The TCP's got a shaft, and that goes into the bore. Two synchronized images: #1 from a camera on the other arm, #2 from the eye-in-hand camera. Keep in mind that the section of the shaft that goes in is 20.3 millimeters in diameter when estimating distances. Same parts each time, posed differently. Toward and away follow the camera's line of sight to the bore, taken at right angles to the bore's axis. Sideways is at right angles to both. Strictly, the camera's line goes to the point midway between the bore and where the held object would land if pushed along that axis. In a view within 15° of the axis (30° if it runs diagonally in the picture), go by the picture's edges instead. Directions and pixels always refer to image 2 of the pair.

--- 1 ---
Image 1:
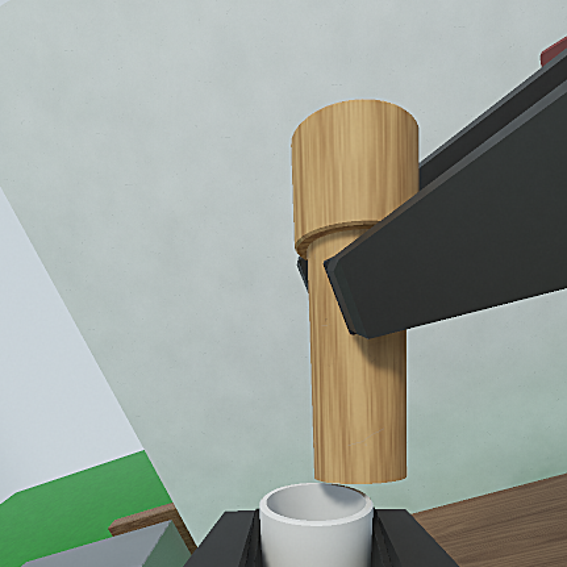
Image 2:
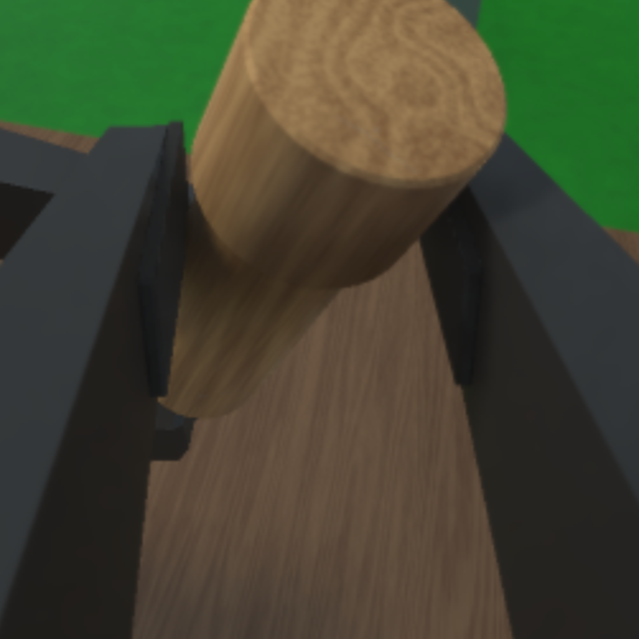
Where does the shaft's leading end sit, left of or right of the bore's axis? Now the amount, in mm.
6 mm right

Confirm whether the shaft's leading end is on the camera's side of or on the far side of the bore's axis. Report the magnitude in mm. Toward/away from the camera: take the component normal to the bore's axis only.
11 mm to the camera's side

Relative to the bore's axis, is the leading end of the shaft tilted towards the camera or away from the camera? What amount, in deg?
0°

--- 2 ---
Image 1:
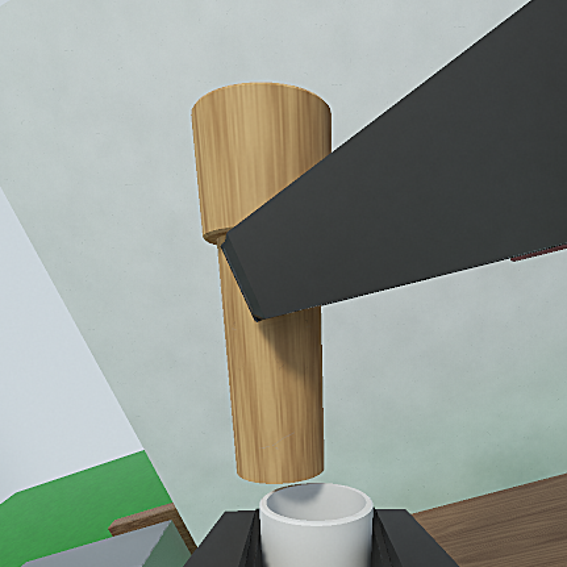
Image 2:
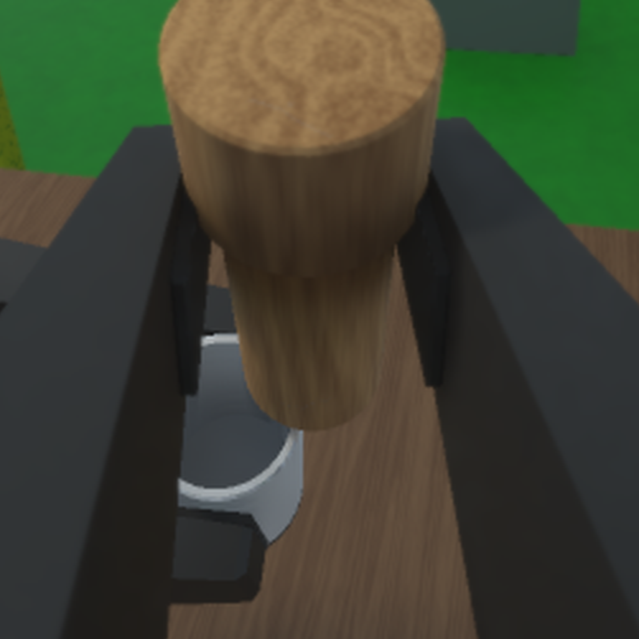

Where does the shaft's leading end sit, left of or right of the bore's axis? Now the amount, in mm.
14 mm right

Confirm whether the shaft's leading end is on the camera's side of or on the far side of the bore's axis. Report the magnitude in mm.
5 mm to the far side

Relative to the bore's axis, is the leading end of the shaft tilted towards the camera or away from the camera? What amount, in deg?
2° towards

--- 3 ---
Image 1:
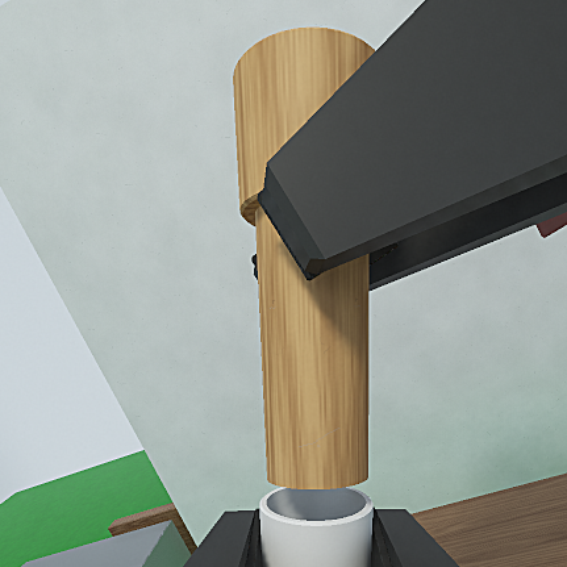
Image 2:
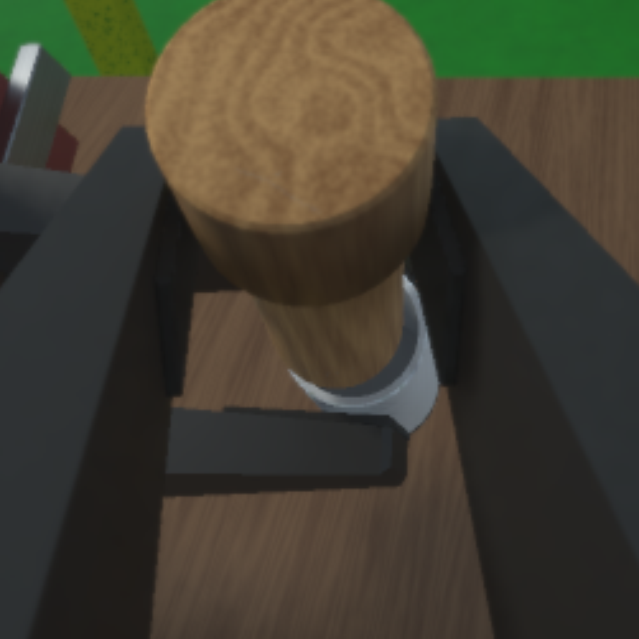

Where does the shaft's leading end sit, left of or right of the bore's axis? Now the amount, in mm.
2 mm left

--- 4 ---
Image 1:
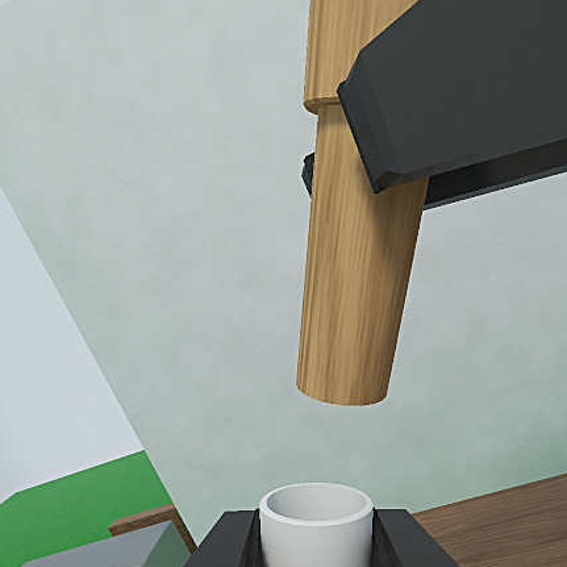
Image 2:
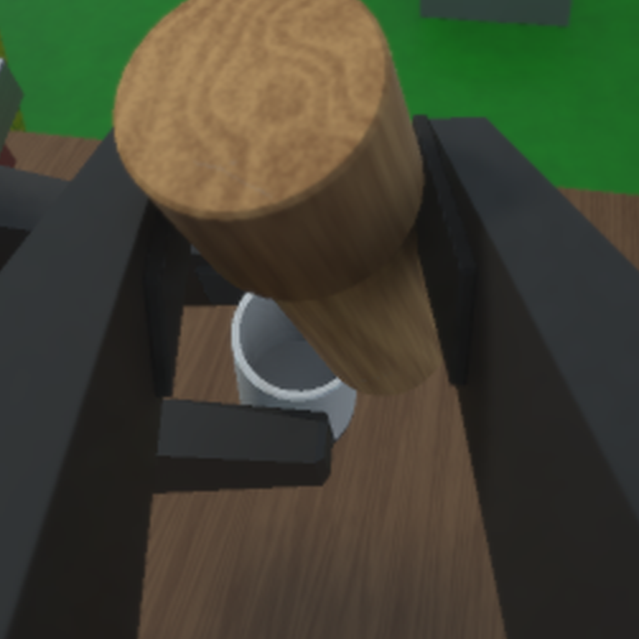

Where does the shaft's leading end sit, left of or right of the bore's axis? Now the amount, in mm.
13 mm right

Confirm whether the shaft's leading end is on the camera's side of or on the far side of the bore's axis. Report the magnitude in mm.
6 mm to the camera's side

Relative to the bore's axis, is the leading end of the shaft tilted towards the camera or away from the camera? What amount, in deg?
6° away

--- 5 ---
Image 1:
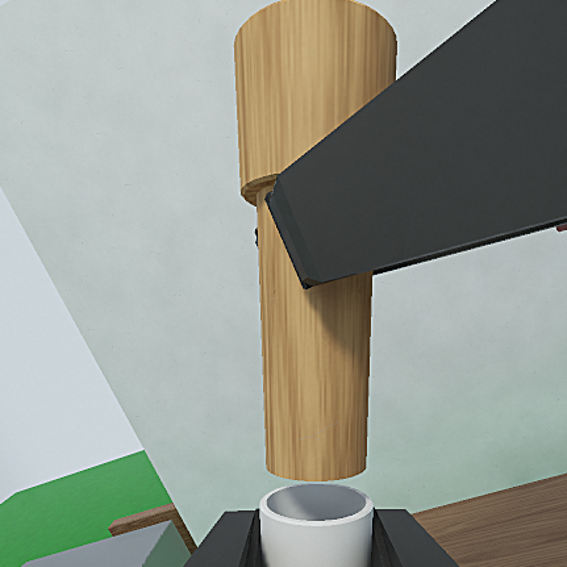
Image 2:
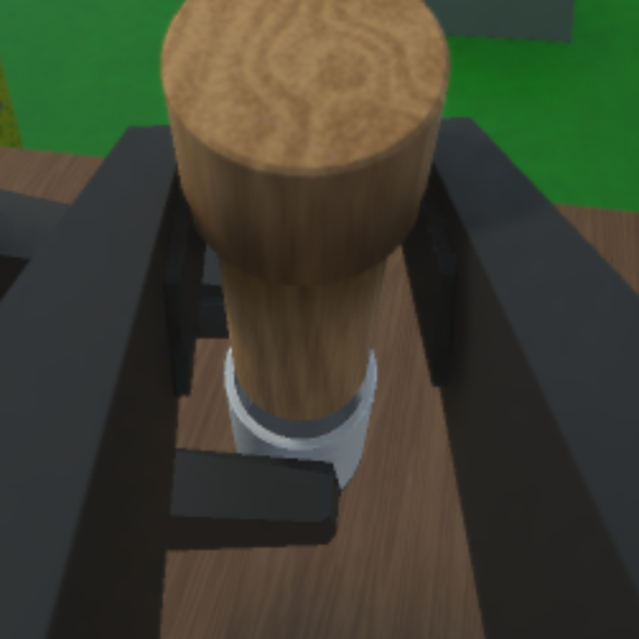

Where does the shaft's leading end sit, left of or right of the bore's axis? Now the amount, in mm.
0 mm

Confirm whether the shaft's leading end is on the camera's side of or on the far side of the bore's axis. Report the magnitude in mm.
0 mm

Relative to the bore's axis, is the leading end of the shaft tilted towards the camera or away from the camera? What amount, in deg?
0°

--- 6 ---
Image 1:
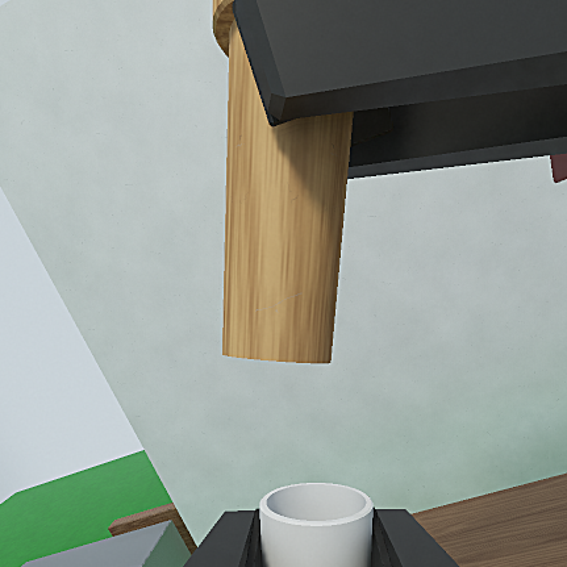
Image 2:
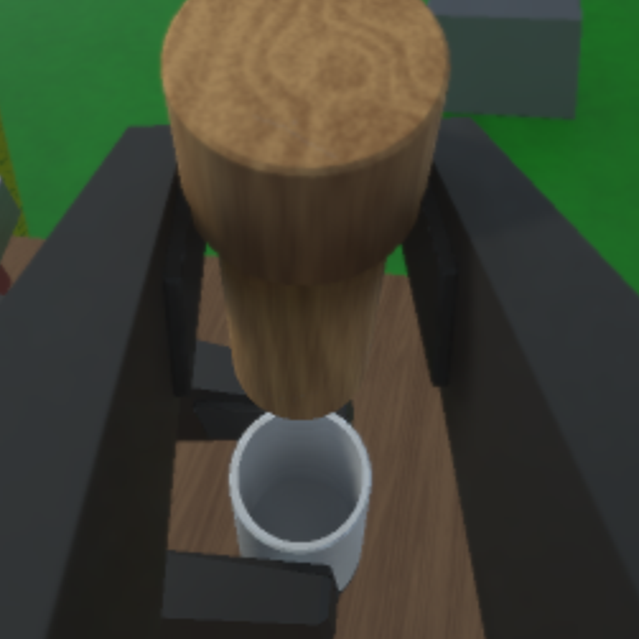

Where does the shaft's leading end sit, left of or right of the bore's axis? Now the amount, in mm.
0 mm

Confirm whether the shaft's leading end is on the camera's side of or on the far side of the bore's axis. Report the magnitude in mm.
7 mm to the far side

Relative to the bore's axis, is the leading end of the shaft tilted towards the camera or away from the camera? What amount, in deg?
5° away
